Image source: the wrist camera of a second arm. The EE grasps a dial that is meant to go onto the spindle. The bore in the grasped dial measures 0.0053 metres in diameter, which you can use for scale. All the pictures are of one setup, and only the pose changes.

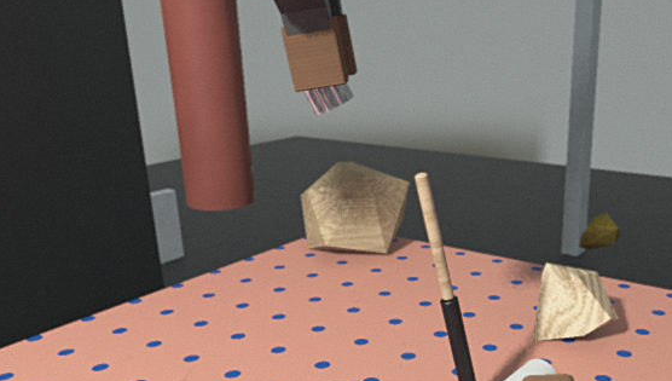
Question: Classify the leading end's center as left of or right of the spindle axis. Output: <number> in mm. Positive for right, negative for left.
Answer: -26.2
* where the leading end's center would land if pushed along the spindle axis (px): (354,180)
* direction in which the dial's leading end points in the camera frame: [0.43, 0.83, 0.35]
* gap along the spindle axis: 30.9 mm

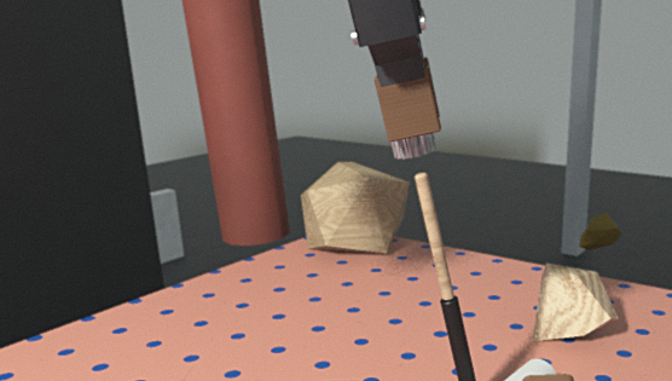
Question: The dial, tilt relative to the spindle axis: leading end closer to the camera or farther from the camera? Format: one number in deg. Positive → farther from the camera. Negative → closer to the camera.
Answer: 0
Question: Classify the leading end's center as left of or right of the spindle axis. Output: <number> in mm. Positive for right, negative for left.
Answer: 0.0
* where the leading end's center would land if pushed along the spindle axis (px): (420,174)
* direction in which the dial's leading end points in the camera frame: [0.21, 0.91, 0.37]
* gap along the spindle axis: 9.0 mm

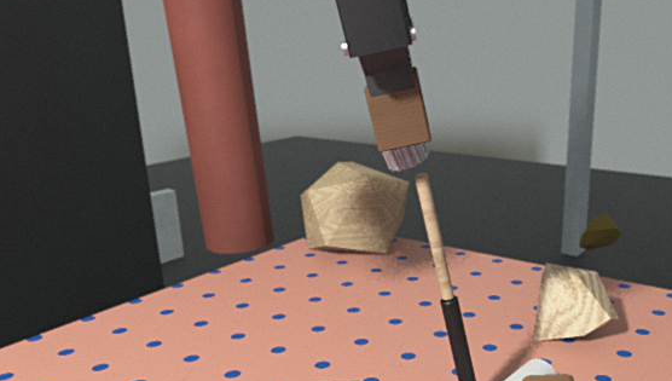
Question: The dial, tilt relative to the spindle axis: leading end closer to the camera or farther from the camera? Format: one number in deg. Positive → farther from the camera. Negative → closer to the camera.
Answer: 7
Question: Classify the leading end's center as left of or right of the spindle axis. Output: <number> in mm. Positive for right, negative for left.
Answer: -3.2
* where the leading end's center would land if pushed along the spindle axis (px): (412,176)
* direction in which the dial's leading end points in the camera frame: [0.34, 0.81, 0.47]
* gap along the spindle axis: 6.4 mm

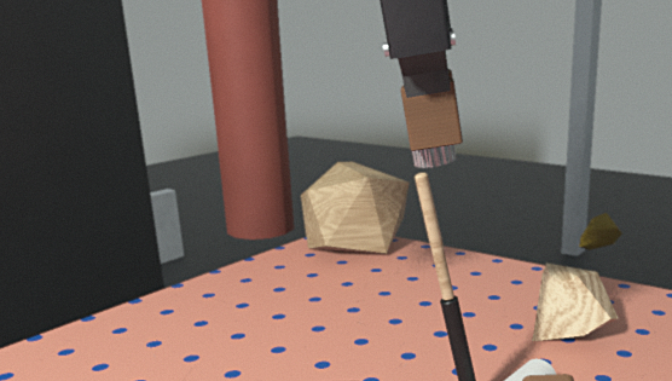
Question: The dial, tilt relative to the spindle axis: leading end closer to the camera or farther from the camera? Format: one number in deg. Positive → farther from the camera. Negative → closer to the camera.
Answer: -1
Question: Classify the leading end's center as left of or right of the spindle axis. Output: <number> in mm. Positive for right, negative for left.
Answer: 6.8
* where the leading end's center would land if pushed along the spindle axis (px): (436,167)
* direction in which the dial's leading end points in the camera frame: [0.18, 0.92, 0.36]
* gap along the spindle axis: 2.6 mm

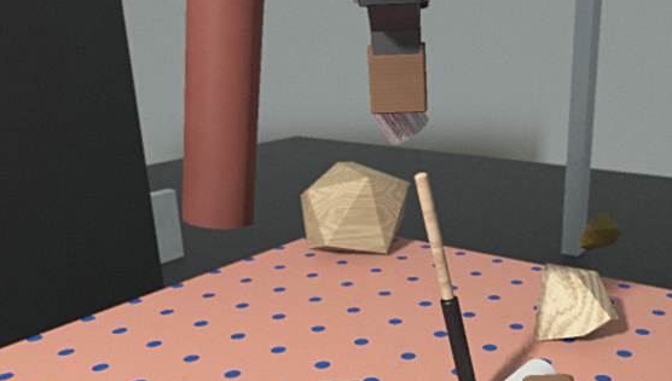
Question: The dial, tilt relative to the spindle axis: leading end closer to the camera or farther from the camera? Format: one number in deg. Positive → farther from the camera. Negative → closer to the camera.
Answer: 6
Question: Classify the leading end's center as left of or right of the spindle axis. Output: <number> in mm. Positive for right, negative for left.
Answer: -0.3
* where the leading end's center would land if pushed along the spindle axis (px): (420,176)
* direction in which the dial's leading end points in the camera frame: [0.53, 0.73, 0.43]
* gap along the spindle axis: 18.0 mm
